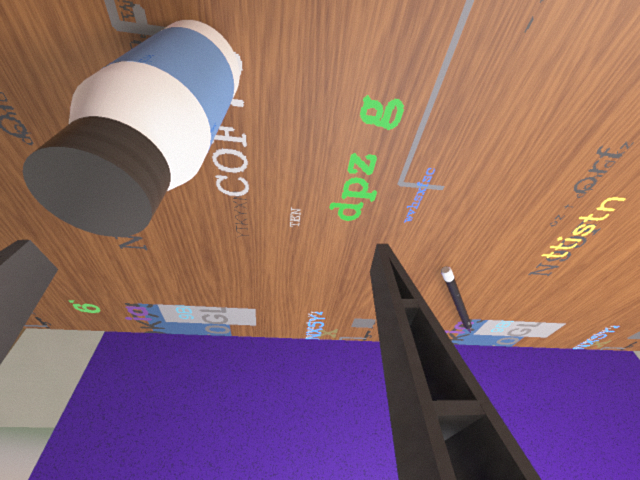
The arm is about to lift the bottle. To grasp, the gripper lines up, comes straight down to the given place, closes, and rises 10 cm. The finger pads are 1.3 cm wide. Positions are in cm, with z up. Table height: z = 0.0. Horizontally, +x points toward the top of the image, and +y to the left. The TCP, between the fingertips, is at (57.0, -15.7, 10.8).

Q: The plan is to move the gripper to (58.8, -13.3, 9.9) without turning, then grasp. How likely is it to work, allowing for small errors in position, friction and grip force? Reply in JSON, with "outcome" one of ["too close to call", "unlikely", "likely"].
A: {"outcome": "likely"}
